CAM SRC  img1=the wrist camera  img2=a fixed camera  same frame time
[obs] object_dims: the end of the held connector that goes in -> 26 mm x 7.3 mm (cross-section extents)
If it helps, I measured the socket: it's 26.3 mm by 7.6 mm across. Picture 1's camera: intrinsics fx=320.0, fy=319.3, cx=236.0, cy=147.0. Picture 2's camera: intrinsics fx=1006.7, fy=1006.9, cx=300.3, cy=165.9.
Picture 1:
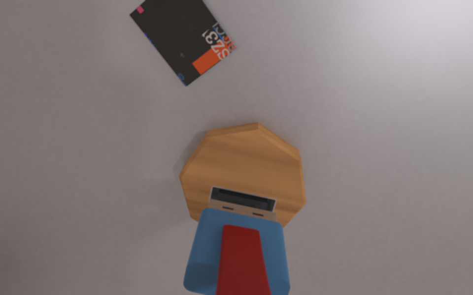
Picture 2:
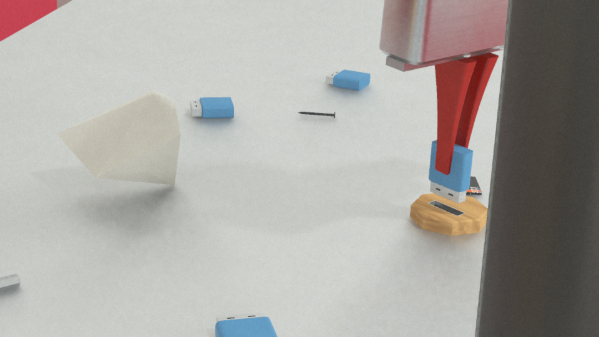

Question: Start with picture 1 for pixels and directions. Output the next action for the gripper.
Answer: It's lined up and straight, so push it straight in.

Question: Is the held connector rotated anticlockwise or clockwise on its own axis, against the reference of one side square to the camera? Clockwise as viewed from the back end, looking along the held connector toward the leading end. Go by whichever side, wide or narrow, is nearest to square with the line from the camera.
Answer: clockwise
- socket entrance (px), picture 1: [242, 201]
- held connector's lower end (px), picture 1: [241, 213]
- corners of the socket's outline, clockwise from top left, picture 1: [212, 186], [275, 200], [271, 215], [209, 202]
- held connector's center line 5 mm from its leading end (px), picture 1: [240, 220]
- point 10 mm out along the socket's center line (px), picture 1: [241, 215]
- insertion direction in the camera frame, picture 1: [0.05, -0.38, 0.92]
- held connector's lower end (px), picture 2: [447, 196]
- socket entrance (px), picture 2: [446, 208]
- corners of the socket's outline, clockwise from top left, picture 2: [428, 203], [435, 200], [464, 213], [457, 215]
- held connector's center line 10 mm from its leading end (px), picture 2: [448, 182]
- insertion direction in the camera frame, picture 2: [-0.04, 0.93, 0.36]
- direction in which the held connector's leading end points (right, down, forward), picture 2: [-0.04, 0.93, 0.36]
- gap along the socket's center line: 8.8 mm
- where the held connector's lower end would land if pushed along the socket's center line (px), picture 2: [446, 208]
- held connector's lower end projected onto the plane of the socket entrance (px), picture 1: [242, 201]
